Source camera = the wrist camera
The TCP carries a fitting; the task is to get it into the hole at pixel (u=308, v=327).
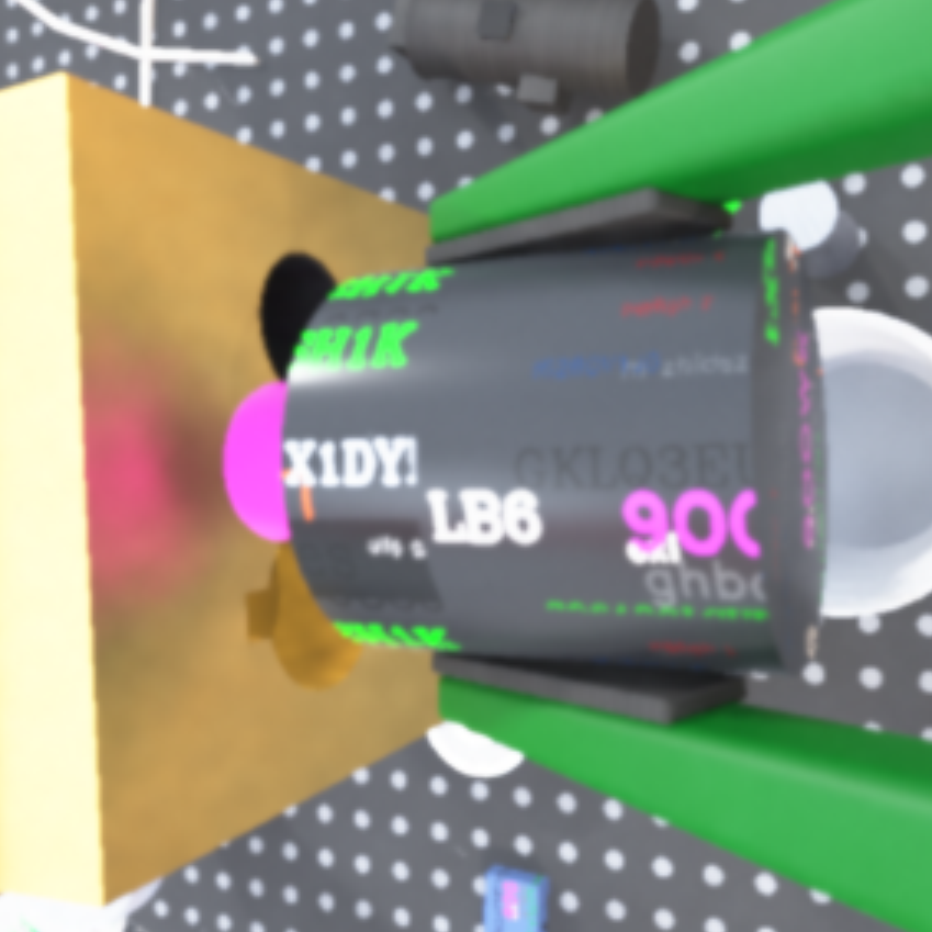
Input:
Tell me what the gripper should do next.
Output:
Swing the fitting's back end 2° toward the top of the picture, pivoting on its tip. Shift the fitting 19 mm toward the top of the picture and 21 mm to the far side. Then slide it straight in.
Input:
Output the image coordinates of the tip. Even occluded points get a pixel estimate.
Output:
(274, 461)
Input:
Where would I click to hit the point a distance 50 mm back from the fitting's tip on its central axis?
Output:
(620, 453)
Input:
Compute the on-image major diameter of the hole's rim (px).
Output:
144 px
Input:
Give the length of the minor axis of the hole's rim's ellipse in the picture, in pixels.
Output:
85 px
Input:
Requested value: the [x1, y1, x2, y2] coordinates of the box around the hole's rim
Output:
[262, 256, 349, 398]
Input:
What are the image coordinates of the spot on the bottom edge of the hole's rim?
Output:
(317, 398)
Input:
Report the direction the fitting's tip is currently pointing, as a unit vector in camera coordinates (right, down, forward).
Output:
[-0.91, 0.04, 0.42]
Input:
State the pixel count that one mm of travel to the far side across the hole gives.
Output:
3.8
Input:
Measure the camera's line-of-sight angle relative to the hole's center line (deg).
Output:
54°
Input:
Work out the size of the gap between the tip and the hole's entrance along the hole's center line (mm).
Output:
7 mm
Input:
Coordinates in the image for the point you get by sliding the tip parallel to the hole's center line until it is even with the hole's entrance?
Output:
(236, 463)
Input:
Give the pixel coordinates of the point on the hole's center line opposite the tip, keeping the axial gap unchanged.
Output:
(344, 322)
